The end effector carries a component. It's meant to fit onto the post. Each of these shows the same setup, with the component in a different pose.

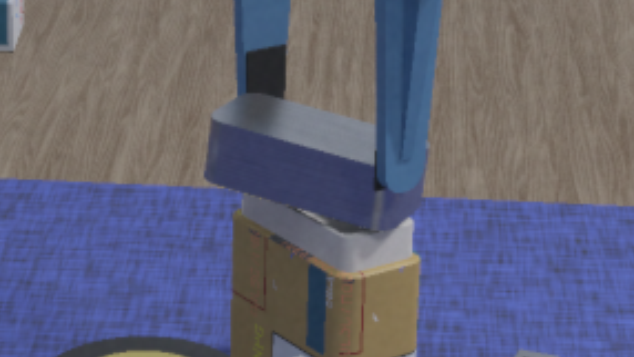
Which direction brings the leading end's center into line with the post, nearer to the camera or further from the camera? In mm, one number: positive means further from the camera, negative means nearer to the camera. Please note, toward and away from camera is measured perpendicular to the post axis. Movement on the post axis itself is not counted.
2.4
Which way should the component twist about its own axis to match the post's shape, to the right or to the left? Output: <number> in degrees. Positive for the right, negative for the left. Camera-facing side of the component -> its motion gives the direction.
-30
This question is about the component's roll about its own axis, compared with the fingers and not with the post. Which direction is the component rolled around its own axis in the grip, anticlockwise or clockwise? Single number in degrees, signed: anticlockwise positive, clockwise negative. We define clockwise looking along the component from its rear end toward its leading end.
31
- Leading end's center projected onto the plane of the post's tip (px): (312, 203)

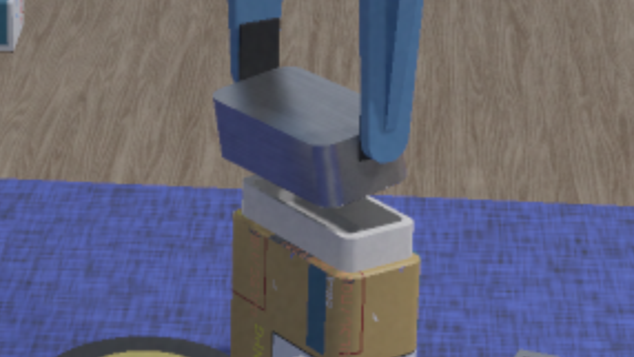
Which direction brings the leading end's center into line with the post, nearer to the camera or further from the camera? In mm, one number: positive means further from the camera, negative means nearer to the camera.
-1.3
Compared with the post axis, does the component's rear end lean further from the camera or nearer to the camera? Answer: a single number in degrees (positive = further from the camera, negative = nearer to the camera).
-3
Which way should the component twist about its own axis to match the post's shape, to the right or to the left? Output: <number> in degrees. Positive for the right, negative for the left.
1
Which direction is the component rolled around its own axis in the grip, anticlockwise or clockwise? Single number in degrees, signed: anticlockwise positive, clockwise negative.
0
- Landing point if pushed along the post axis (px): (311, 197)

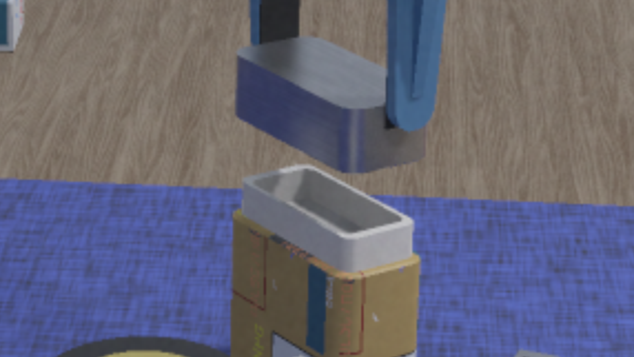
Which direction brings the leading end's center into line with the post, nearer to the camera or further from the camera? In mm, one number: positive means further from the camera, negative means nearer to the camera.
0.0
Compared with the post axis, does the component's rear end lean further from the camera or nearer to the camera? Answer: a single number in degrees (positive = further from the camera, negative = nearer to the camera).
0
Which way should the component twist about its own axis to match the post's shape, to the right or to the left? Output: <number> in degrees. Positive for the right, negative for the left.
0
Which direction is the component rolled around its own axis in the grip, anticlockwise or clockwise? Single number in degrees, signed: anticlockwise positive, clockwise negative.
0
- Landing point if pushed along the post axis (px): (326, 200)

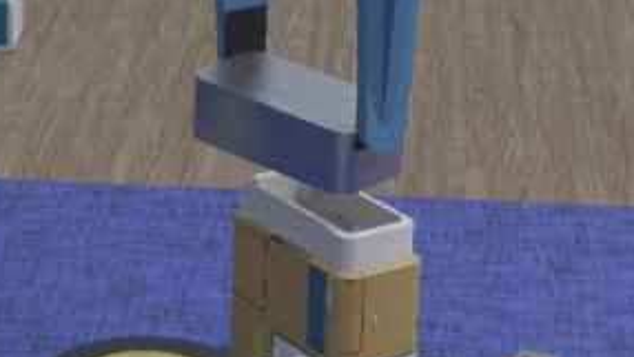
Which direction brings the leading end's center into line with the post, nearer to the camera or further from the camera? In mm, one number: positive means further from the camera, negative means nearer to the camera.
1.6
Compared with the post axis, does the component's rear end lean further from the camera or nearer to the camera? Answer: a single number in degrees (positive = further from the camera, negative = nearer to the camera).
-3
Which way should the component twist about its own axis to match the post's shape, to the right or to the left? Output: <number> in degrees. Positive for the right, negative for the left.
-14
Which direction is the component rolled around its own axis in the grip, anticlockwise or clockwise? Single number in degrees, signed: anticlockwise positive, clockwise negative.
14
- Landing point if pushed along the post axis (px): (295, 201)

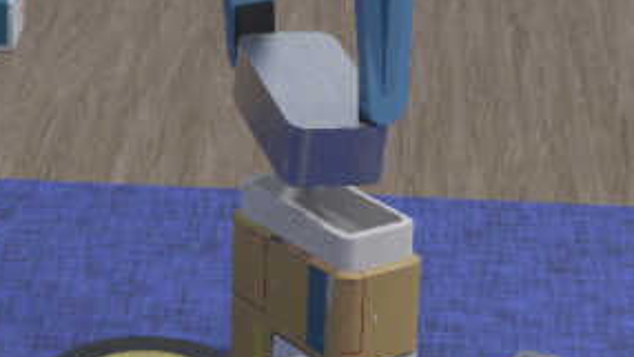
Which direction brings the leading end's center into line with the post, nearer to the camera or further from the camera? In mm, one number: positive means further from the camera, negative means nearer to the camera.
-6.8
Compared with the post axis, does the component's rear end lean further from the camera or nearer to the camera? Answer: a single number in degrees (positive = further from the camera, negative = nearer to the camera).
-7
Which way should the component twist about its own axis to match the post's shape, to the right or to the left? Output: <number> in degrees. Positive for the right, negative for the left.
18
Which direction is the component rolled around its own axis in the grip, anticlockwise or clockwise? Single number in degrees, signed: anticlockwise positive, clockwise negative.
-18
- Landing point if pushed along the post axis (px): (303, 188)

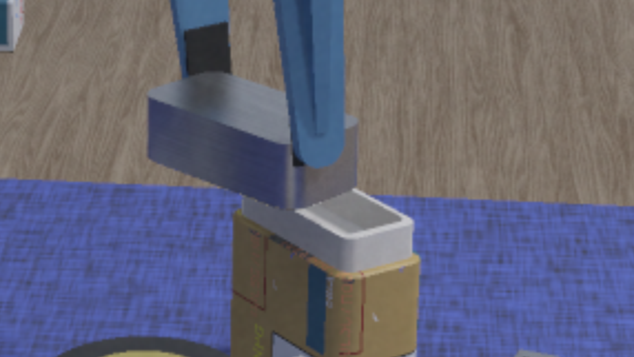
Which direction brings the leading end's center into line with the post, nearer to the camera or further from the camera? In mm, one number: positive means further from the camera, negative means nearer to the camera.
12.1
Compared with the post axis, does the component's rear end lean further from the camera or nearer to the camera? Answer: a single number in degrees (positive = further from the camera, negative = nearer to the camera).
0
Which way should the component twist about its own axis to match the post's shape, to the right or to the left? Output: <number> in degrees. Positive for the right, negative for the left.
-11
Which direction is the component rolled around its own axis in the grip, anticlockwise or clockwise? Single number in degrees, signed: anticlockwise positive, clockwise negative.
19
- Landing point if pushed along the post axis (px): (250, 218)

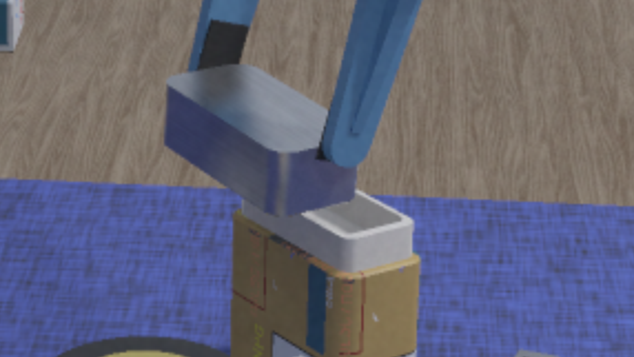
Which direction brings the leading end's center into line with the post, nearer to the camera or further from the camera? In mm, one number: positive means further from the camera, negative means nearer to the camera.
11.6
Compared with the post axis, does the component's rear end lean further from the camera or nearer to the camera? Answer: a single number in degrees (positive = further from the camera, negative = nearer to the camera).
-3
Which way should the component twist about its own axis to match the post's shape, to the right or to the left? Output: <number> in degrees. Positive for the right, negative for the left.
0
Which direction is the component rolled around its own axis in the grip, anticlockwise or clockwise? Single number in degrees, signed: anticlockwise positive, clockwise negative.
0
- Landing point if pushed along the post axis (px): (257, 217)
